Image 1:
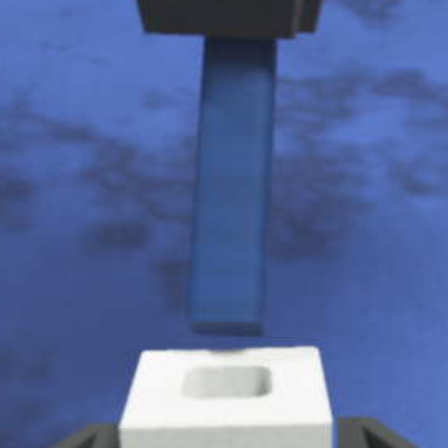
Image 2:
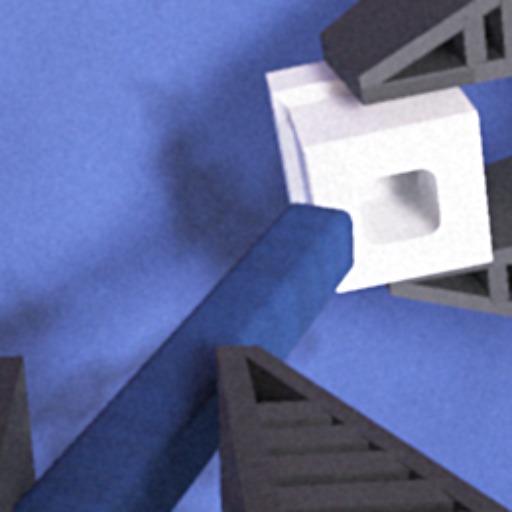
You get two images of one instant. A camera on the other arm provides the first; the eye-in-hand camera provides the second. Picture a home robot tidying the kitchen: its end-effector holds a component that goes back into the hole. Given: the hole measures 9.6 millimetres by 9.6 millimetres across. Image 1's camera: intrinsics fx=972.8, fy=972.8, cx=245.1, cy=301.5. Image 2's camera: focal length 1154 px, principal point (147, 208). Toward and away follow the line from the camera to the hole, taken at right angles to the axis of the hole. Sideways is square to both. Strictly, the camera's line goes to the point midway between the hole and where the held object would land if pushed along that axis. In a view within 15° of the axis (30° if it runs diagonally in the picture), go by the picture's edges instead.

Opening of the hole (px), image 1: (227, 381)
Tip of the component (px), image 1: (225, 328)
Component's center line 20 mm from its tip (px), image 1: (234, 165)
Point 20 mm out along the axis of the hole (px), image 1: (221, 195)
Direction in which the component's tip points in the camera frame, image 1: [-0.05, 0.97, -0.23]
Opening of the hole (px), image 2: (400, 207)
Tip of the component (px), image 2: (320, 237)
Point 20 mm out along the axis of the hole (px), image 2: (442, 294)
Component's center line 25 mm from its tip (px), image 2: (229, 347)
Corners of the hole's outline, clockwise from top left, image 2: (355, 180), (435, 164), (444, 233), (366, 249)
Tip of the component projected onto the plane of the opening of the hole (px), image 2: (317, 227)
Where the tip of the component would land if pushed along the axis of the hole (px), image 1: (226, 348)
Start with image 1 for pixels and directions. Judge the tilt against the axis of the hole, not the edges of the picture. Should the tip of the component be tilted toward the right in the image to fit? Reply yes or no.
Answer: yes
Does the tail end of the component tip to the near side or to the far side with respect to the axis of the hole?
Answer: Far side
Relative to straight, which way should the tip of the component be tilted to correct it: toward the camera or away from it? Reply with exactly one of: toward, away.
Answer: away
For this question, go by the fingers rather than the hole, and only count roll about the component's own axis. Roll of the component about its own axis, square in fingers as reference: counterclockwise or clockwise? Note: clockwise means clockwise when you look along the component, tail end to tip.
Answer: Counterclockwise
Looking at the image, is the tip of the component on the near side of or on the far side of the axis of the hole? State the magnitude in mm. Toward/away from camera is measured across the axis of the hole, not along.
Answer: 10.2 mm to the far side
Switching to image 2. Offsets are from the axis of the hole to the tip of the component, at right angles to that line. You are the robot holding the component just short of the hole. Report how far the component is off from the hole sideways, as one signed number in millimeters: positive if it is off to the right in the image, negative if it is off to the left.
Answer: -10.0 mm
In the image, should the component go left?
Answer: No
